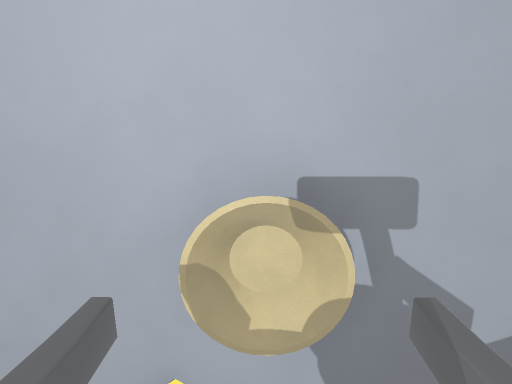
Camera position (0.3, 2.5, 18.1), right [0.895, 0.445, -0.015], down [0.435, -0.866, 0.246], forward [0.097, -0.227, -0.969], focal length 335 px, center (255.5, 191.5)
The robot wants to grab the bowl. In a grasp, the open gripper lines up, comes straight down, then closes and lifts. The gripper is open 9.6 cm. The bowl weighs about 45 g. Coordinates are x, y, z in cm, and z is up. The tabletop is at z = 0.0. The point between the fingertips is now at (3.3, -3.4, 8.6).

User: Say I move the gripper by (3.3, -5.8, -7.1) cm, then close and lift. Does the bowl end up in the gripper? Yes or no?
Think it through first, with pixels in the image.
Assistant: Open fingertips: (185, 344) and (351, 344)
Their height above the table: 1.5 cm
Way in: clear.
The fingers overlap it by 1.3 cm from their tips.
They only catch its edge, so the first finger pushes it aside.
Answer: No
